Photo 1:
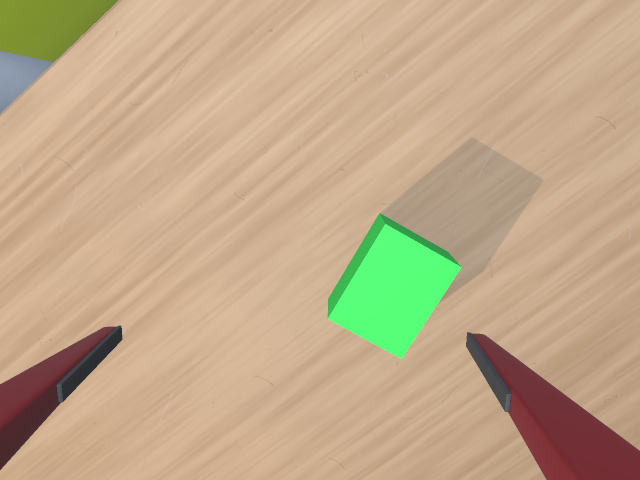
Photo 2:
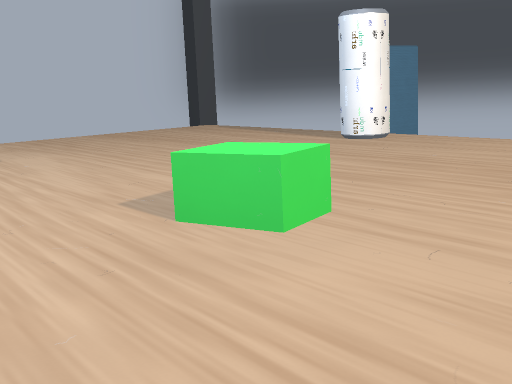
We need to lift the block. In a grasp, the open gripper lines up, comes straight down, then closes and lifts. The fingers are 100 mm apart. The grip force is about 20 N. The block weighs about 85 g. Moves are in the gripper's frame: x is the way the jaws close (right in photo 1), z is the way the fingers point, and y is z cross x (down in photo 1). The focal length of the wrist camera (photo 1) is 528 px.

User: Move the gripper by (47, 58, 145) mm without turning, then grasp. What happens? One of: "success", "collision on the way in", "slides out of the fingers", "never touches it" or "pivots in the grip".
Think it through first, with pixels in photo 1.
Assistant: Open fingertips: (304, 330) and (477, 334)
Their height above the table: 14 mm
Way in: clear.
The fingers overlap it by 19 mm from their tips.
They meet a corner or a slope.
That's too steep for friction to hold.
Answer: slides out of the fingers

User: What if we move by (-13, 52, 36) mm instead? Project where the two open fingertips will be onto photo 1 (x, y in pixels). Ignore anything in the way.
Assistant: (133, 422) and (396, 427)

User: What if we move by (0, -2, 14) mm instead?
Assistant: (139, 309) and (455, 315)
